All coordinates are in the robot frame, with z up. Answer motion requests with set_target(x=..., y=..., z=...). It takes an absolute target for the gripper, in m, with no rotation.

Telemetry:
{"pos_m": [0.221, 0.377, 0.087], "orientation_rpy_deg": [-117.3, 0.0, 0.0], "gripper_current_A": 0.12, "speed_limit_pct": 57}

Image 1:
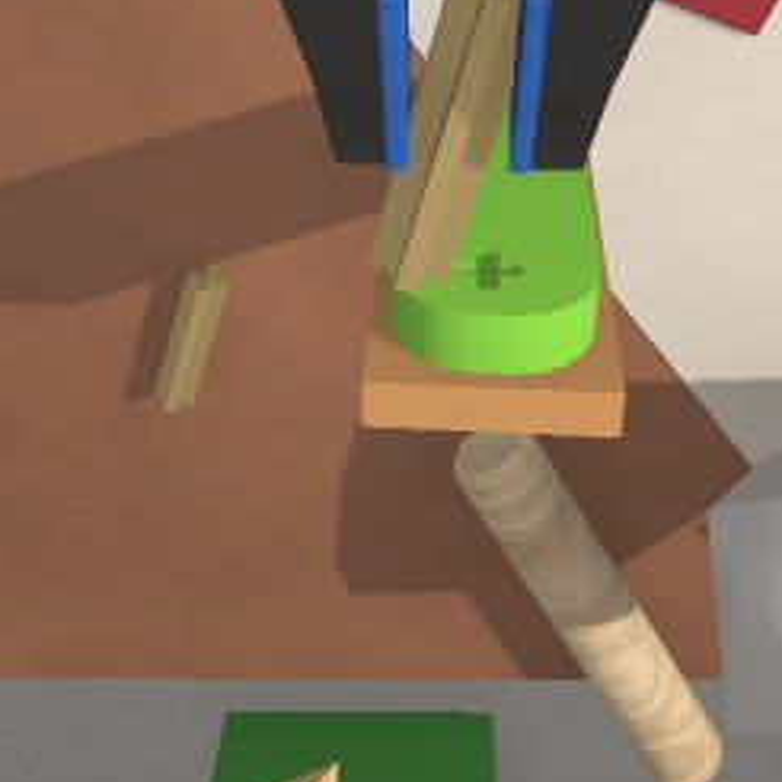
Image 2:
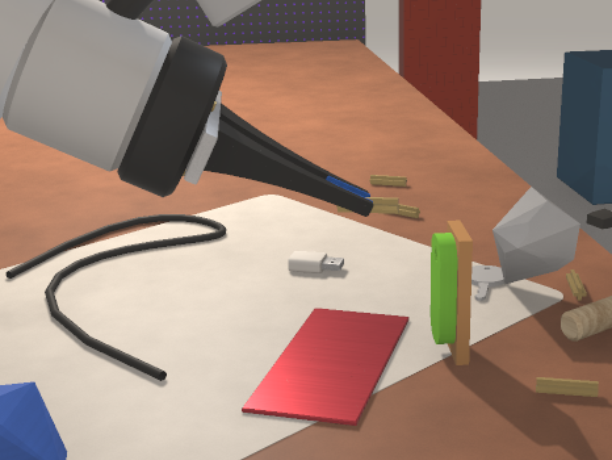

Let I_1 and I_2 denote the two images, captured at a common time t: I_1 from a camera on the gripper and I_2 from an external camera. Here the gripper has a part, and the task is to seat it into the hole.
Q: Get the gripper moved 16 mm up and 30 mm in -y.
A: set_target(x=0.221, y=0.347, z=0.103)
